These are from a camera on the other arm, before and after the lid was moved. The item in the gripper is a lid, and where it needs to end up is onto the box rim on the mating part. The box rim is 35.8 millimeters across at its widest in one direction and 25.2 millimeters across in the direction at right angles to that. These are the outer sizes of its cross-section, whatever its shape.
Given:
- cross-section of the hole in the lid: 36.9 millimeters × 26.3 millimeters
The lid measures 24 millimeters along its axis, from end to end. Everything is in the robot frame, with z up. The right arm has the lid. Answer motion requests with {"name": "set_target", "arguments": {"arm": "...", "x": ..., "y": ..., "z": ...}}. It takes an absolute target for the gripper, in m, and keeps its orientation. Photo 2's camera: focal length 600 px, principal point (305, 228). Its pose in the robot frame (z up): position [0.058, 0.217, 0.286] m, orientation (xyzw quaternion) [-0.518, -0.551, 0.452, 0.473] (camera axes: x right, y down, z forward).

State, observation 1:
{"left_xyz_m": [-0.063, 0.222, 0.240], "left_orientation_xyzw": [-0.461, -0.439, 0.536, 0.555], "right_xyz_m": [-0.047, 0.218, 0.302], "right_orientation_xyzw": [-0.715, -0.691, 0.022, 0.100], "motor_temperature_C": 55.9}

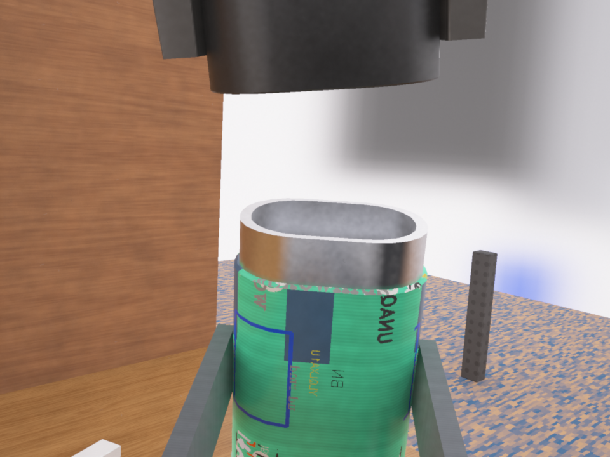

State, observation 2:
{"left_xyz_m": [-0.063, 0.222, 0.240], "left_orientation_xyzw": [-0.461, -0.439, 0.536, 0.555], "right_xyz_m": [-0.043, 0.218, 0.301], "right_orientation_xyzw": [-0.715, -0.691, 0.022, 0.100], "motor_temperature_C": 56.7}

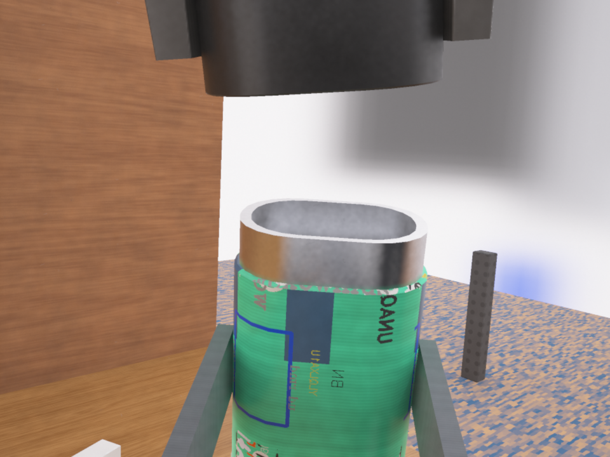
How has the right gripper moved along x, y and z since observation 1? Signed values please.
[0.004, 0.000, -0.001]
